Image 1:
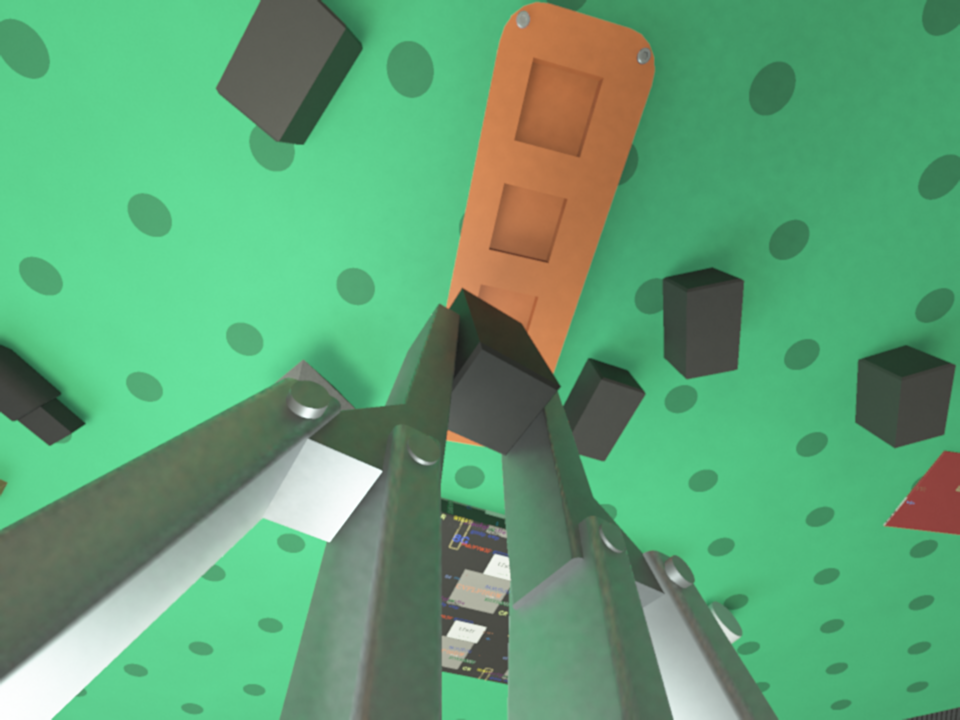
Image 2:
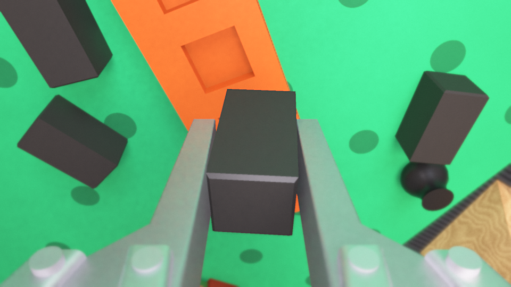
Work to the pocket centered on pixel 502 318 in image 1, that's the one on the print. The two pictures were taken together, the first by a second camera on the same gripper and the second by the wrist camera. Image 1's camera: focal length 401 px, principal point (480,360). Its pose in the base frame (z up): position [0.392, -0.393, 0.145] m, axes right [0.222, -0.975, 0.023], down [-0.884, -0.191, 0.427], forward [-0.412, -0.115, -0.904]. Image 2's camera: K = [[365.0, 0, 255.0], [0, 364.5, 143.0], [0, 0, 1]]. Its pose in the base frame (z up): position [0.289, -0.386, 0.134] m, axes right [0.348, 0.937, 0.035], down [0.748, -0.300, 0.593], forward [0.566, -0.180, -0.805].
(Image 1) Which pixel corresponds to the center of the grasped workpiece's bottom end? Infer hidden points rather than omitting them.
(472,333)
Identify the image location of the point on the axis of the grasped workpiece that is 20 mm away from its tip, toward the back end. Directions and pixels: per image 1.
(482,364)
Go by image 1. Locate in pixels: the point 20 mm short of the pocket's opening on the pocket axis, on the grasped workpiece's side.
(506,337)
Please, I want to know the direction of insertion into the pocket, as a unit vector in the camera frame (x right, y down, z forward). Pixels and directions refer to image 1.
[-0.02, -0.43, 0.90]
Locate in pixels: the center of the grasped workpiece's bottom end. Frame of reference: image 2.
(261,116)
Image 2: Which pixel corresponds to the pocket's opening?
(219,61)
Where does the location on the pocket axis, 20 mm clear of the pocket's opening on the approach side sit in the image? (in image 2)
(216,84)
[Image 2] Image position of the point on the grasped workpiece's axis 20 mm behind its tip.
(256,157)
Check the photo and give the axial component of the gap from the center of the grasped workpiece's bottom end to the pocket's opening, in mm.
40.3 mm
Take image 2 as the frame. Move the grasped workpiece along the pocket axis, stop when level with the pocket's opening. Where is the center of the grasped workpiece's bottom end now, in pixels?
(256,64)
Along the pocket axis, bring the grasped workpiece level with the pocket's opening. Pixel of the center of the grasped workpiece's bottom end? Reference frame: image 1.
(472,295)
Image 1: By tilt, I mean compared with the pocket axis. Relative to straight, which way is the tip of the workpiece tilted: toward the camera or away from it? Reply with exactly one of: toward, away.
toward
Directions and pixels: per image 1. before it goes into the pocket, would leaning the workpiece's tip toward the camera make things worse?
yes
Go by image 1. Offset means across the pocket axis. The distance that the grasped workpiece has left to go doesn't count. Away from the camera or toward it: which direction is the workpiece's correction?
Away from the camera.
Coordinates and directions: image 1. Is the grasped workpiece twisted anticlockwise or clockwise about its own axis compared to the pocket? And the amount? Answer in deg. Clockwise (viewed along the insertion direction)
clockwise, 20.5°
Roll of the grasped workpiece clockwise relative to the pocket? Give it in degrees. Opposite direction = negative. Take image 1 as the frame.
+20.5
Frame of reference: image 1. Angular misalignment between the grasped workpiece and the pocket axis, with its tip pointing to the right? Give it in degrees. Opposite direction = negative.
-6.1
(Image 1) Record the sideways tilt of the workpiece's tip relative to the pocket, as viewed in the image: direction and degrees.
Left, 6.1°
